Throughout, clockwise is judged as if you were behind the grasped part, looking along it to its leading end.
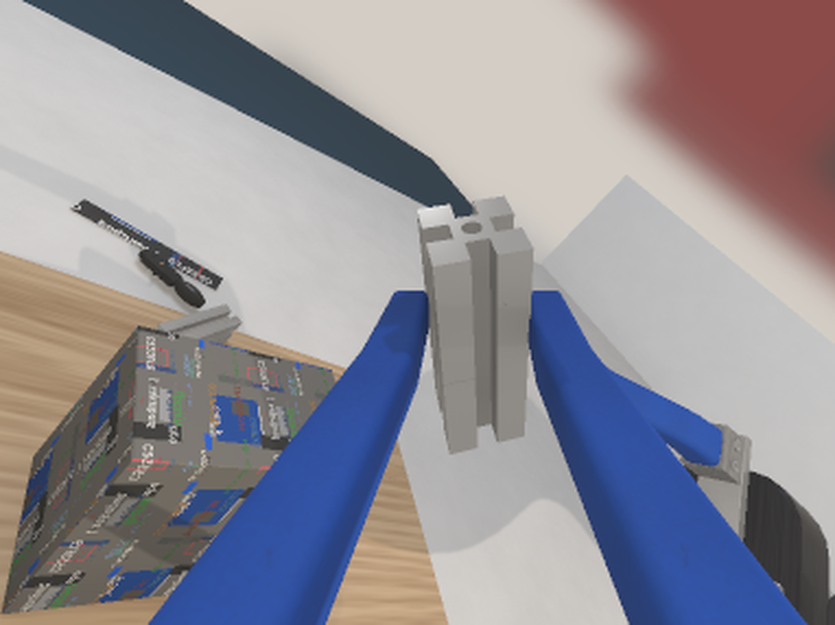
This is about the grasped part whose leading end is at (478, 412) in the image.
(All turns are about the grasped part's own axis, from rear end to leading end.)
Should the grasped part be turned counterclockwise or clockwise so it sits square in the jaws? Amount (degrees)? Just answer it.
Clockwise, 14.2 deg
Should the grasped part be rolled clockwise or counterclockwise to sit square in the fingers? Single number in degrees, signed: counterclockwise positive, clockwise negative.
-14.2
